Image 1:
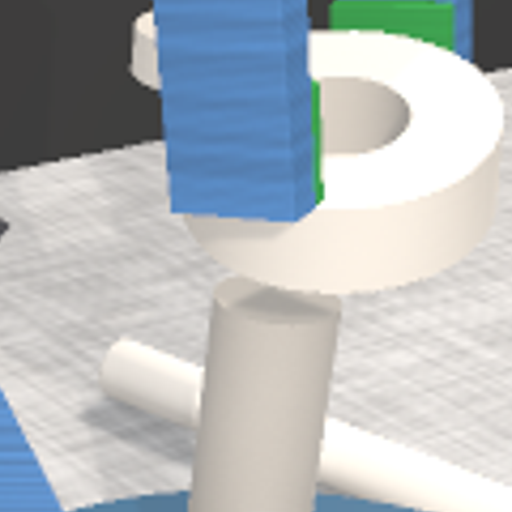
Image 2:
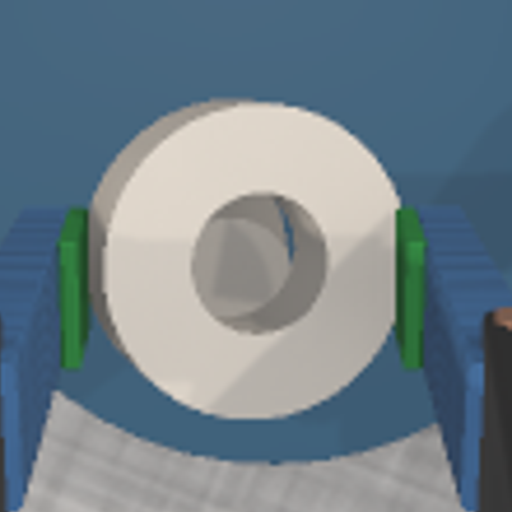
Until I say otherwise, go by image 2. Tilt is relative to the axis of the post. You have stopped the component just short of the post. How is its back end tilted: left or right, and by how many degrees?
Right, 16.7°

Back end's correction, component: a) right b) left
b

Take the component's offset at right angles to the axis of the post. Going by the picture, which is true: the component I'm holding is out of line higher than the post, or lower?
higher

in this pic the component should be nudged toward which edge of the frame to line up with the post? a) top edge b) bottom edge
b

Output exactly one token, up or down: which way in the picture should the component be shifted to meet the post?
down
